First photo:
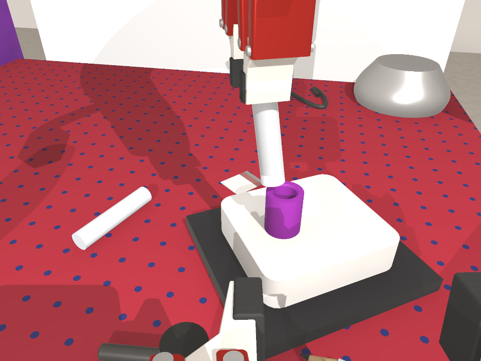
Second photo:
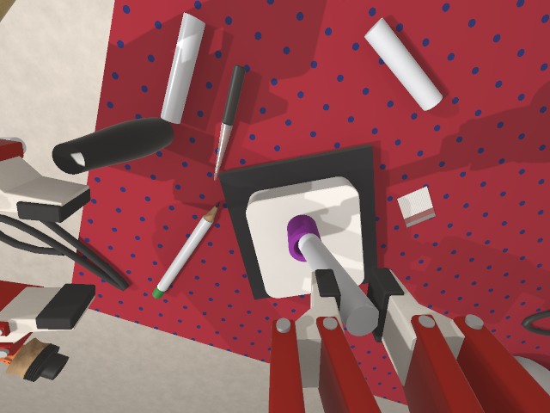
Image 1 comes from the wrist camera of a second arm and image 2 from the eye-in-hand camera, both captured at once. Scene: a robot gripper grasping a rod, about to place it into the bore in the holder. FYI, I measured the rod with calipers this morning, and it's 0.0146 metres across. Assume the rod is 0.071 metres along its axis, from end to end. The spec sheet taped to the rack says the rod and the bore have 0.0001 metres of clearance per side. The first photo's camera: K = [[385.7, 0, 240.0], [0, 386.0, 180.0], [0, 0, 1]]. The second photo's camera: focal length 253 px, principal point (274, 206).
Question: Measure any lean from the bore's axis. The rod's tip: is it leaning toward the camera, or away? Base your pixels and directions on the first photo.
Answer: toward

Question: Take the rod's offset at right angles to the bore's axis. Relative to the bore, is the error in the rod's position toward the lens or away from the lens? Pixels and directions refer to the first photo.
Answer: Toward the lens

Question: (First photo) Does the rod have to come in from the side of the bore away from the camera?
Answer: No

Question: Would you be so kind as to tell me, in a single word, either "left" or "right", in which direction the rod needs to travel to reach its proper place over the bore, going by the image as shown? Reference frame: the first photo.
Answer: right

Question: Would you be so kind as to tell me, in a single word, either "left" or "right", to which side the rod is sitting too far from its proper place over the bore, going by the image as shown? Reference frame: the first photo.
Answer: left

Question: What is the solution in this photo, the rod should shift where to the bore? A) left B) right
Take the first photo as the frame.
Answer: B

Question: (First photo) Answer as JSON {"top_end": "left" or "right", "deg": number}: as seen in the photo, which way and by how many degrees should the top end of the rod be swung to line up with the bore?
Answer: {"top_end": "right", "deg": 9}

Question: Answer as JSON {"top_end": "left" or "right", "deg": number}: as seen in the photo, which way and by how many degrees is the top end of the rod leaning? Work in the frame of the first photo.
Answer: {"top_end": "left", "deg": 9}
